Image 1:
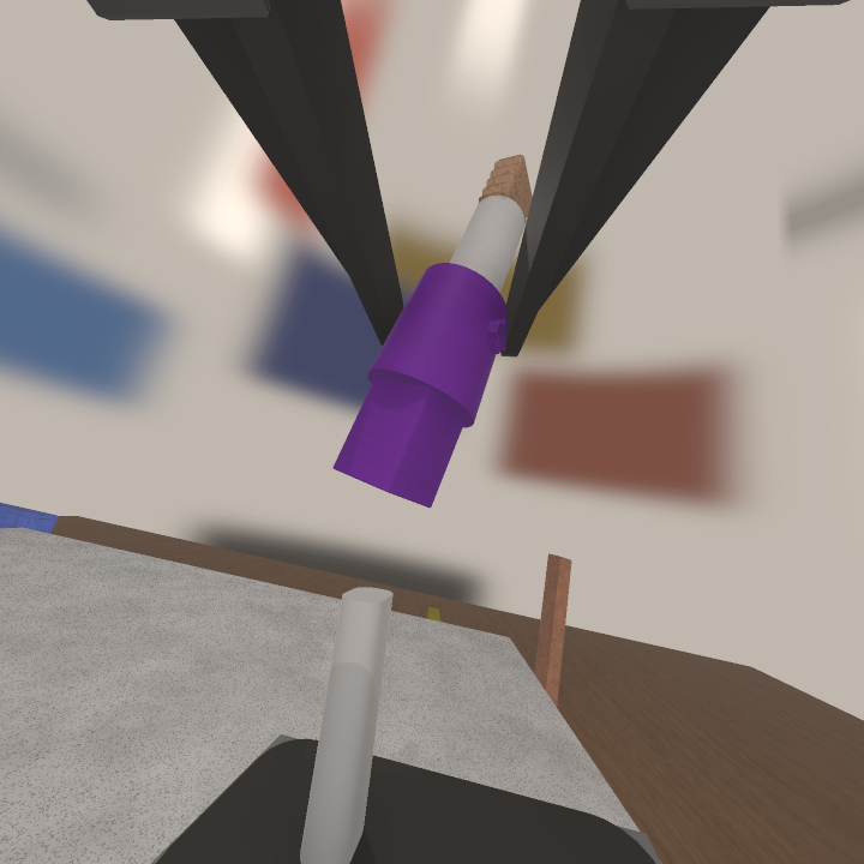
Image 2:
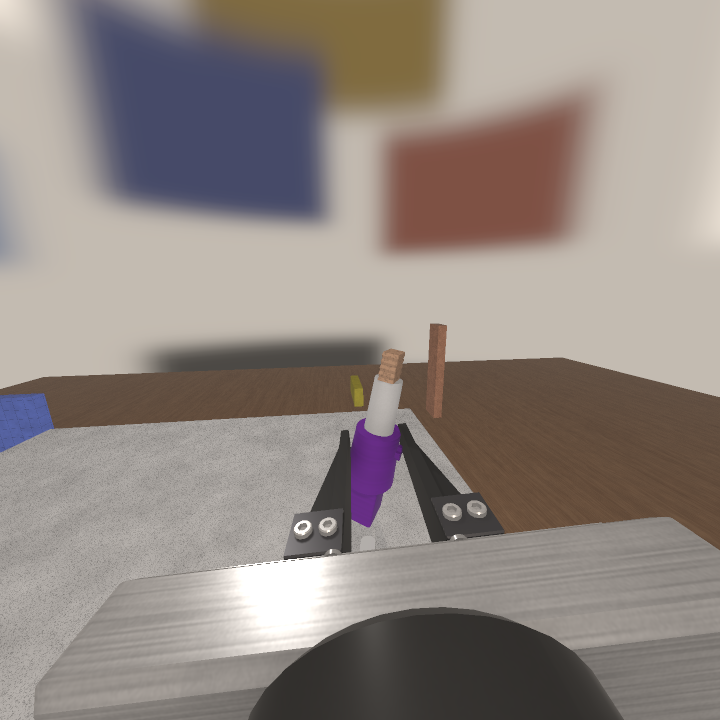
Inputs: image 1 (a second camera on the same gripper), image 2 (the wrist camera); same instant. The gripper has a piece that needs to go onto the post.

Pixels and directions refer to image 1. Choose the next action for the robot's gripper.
Swing the piece's back end 15° left and 5° farther from the camera, pivoting on its leading end. Turn it 18° counterclockwise, as seen from its back end. Move the piece 3 mm closer to the camera. Then guide it straight on.
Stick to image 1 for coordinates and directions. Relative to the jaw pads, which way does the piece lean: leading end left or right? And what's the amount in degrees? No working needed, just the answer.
Left, 16°
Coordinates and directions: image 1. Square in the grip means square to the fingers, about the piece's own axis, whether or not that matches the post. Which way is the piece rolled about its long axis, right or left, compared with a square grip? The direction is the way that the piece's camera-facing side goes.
Left
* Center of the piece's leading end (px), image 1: [383, 489]
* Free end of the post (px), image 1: [368, 594]
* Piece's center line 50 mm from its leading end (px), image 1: [455, 323]
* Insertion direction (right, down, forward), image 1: [-0.11, 0.96, -0.25]
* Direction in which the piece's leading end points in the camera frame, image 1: [-0.38, 0.91, -0.20]
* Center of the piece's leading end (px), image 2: [362, 509]
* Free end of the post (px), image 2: [367, 544]
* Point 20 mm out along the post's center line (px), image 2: [364, 518]
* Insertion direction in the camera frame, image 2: [0.11, 0.97, 0.21]
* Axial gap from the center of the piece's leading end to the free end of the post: 24 mm
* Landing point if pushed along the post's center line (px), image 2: [366, 540]
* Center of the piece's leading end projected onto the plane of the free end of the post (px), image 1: [369, 590]
